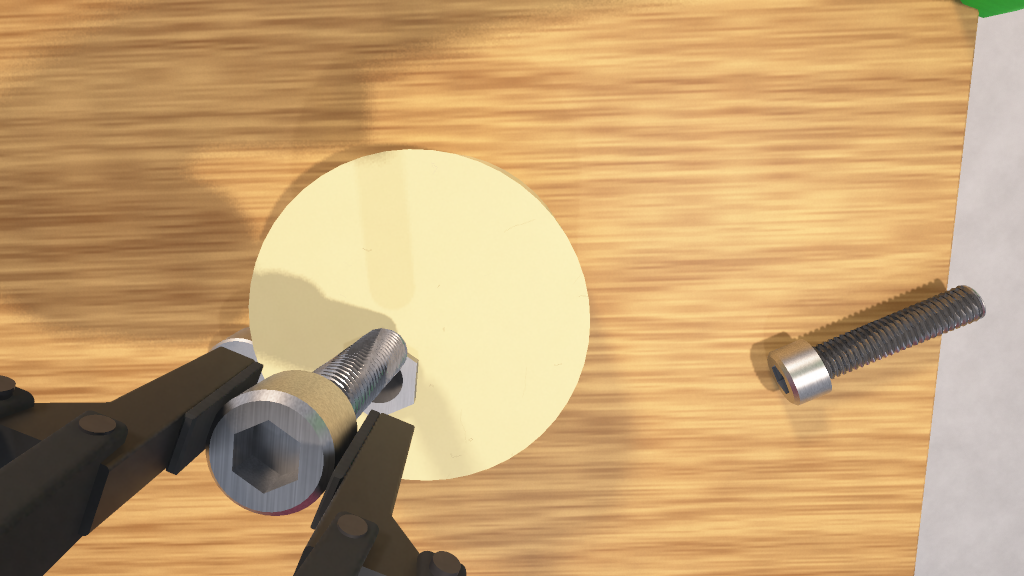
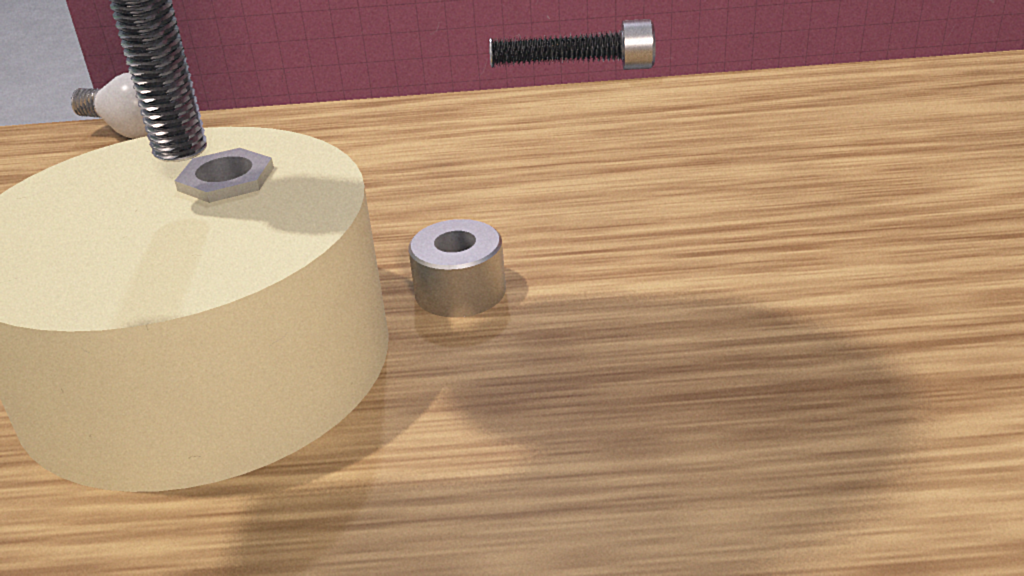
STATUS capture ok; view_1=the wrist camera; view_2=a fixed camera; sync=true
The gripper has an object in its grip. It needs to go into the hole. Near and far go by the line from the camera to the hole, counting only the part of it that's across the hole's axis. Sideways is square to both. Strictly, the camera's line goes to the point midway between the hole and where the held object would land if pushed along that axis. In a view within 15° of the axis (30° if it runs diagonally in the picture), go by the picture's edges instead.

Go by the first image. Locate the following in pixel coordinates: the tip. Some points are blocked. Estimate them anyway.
(383, 351)
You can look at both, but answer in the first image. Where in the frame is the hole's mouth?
(378, 379)
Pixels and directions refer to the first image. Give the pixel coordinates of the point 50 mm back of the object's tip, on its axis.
(329, 400)
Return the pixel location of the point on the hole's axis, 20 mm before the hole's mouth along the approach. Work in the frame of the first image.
(363, 401)
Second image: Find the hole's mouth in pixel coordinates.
(223, 168)
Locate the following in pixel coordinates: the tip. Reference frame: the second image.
(180, 149)
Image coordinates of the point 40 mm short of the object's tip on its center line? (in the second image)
(145, 18)
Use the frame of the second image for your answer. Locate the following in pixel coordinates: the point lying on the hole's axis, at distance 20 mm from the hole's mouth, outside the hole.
(208, 109)
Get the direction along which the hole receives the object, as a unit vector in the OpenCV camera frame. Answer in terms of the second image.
[0.06, 0.83, 0.56]
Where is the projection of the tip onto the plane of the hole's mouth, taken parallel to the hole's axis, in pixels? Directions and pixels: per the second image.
(192, 193)
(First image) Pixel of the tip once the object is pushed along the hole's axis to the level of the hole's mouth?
(393, 338)
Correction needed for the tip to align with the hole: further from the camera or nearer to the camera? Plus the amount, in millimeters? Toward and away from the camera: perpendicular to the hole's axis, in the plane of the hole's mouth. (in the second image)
further, 12.1 mm
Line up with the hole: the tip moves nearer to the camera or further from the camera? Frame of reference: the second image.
further
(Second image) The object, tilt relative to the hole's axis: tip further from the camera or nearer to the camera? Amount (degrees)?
further, 5°
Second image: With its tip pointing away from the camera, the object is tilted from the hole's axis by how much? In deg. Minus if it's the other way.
5
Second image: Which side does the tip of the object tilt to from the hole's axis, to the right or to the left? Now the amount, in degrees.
0°
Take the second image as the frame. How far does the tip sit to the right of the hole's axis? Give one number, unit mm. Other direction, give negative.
-10.8
